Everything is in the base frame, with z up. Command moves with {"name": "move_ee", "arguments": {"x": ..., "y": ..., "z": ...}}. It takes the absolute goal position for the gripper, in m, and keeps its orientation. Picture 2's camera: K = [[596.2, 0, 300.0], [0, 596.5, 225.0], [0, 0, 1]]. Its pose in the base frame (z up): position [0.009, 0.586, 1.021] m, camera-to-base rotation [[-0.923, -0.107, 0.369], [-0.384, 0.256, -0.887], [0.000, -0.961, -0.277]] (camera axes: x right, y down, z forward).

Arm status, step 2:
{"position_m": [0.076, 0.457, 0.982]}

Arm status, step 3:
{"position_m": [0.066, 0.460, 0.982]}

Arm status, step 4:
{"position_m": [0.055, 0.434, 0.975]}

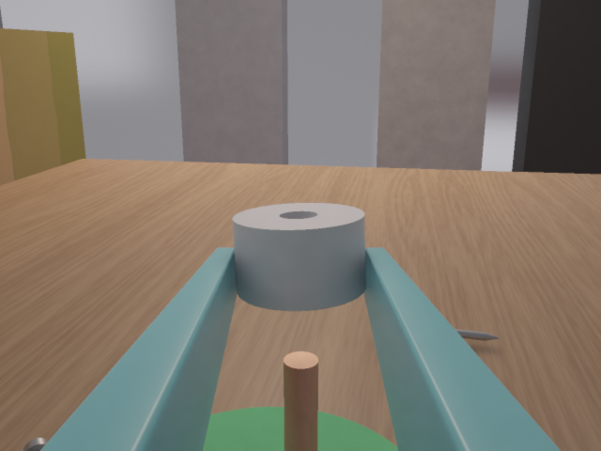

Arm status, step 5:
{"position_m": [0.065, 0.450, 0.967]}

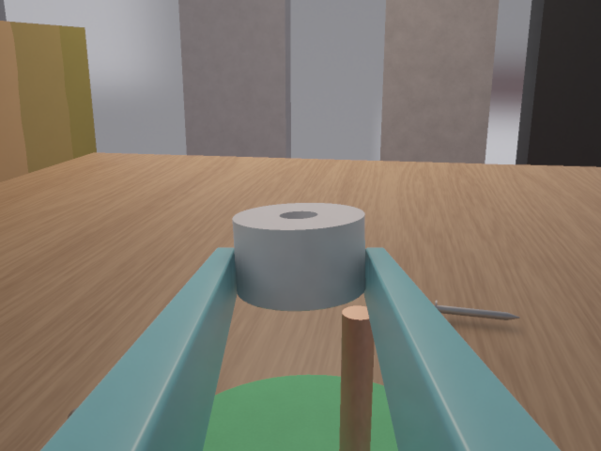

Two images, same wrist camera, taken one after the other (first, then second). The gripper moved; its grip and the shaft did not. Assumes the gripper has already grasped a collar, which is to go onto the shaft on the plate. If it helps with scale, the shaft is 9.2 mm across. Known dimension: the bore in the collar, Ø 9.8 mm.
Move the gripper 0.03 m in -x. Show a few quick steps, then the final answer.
Now at [0.065, 0.450, 0.967]
Move by [-0.030, 0.000, 0.000]
x: 0.065 - 0.030 = 0.035
y: 0.450 + 0.000 = 0.450
z: 0.967 + 0.000 = 0.967
Answer: {"name": "move_ee", "arguments": {"x": 0.035, "y": 0.450, "z": 0.967}}
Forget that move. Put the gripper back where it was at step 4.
{"name": "move_ee", "arguments": {"x": 0.055, "y": 0.434, "z": 0.975}}
